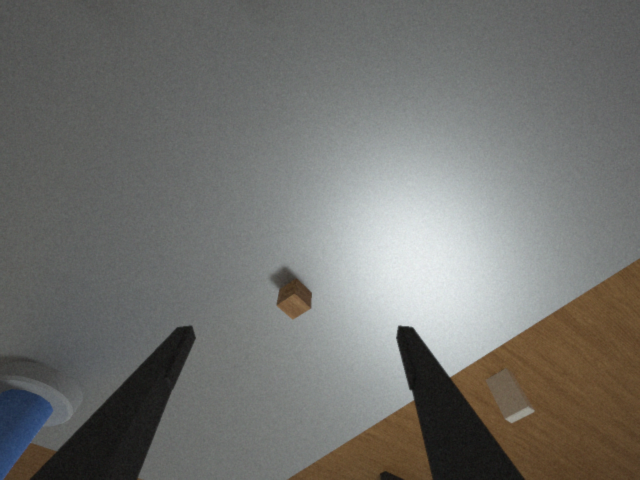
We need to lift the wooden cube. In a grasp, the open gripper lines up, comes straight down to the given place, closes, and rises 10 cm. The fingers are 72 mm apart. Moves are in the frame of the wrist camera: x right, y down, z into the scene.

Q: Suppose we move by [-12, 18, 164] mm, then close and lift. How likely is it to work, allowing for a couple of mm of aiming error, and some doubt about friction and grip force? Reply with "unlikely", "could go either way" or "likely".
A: likely
